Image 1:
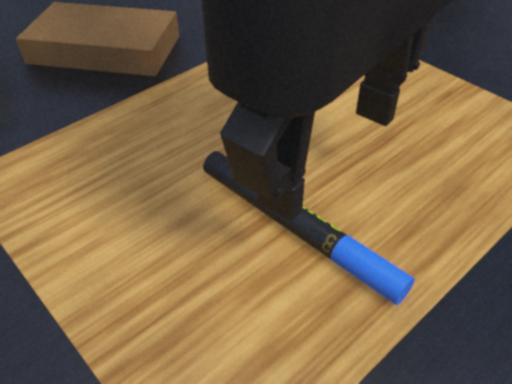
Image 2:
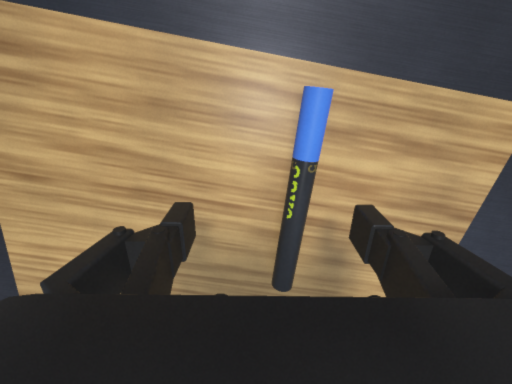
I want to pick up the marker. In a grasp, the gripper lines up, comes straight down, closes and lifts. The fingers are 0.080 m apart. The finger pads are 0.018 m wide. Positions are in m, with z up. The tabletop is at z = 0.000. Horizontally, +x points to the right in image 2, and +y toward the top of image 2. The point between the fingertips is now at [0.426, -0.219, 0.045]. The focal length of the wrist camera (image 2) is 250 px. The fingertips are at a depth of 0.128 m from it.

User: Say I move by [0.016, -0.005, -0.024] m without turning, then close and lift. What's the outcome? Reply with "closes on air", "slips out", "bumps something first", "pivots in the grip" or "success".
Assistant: closes on air
